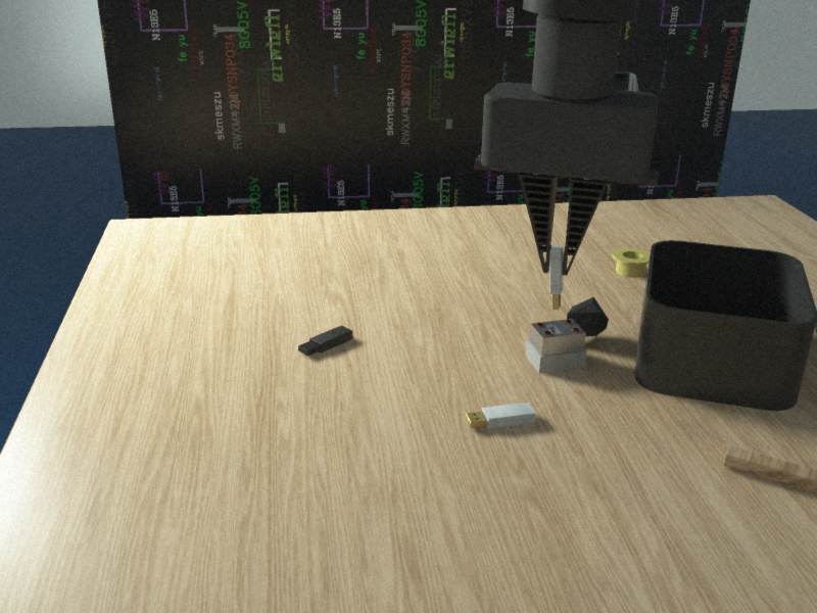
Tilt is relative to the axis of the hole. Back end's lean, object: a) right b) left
b
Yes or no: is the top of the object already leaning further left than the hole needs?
yes
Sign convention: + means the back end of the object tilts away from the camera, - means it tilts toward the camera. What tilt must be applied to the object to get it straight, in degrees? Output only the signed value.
-10
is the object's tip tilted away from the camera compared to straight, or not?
no
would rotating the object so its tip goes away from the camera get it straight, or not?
yes
